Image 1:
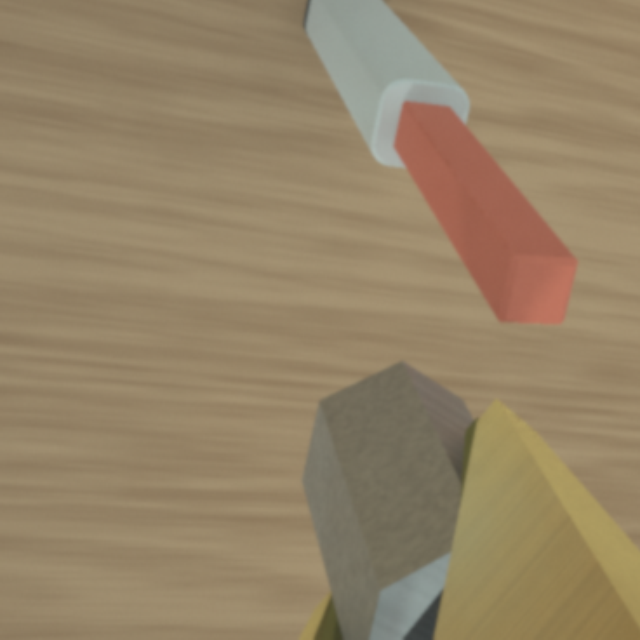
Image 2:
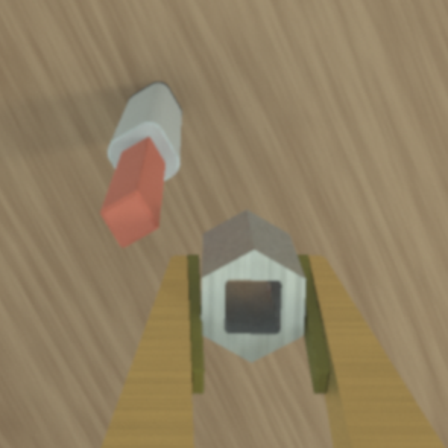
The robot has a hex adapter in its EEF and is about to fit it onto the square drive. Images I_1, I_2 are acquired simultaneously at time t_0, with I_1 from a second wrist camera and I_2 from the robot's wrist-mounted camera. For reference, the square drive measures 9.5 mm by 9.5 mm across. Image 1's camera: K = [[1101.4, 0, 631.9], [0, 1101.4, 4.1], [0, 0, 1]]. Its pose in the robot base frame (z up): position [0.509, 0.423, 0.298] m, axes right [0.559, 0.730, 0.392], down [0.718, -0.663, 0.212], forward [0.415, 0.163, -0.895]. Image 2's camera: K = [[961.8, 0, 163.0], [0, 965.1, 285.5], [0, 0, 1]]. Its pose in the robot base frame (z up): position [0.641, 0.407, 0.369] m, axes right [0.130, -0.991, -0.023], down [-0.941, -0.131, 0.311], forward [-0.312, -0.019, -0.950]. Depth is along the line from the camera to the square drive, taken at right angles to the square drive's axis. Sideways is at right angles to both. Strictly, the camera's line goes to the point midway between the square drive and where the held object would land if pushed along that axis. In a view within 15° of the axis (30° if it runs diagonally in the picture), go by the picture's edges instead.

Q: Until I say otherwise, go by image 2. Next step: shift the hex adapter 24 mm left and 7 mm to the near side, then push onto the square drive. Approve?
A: Not yet. Twist the hex adapter 30° counterclockwise, as seen from its back end. Then make that move, and slide it straight on.
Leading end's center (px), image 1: (383, 437)
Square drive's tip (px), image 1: (540, 292)
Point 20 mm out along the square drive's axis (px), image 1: (595, 370)
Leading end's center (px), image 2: (245, 258)
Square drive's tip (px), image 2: (129, 220)
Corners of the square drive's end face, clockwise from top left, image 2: (103, 213), (135, 195), (155, 227), (123, 245)
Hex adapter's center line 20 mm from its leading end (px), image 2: (249, 285)
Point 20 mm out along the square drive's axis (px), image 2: (123, 246)
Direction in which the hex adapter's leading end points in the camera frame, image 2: [0.04, -0.29, 0.96]
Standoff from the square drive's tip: 5 mm
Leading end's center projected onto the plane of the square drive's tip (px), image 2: (244, 251)
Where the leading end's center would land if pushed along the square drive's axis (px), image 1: (376, 416)
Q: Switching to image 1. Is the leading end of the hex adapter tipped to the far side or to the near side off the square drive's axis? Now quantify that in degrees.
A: 1° to the near side
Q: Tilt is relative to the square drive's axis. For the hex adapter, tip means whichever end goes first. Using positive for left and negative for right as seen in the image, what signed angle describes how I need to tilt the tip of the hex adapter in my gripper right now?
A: -2°
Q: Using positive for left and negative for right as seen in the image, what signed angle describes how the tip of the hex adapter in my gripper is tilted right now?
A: 2°
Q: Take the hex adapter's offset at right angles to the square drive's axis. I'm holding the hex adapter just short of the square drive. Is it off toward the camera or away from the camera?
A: It's off away from the camera.
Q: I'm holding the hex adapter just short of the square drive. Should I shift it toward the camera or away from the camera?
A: I should shift it toward the camera.
